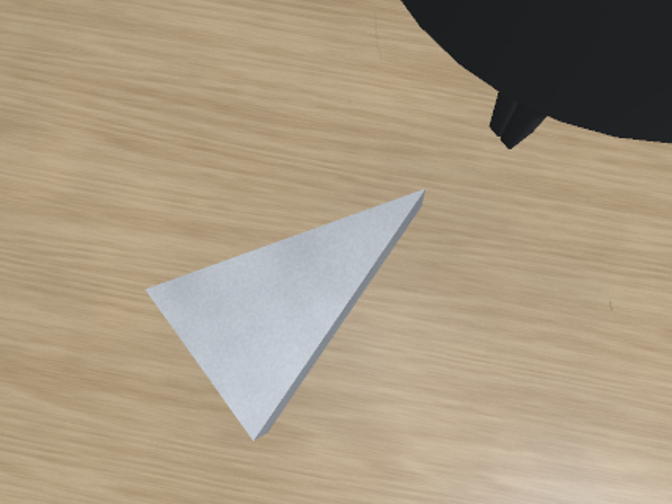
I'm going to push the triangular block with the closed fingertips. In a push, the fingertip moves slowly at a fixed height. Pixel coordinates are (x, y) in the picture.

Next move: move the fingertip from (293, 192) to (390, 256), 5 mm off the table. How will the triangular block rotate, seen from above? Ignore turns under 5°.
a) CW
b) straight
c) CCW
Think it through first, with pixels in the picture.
In the picture, it goes mostly right.
The center of mass is at (282, 306).
The push's line passes above the center of mass.
Pushing right, above the center of mass, turns it clockwise.
Answer: a
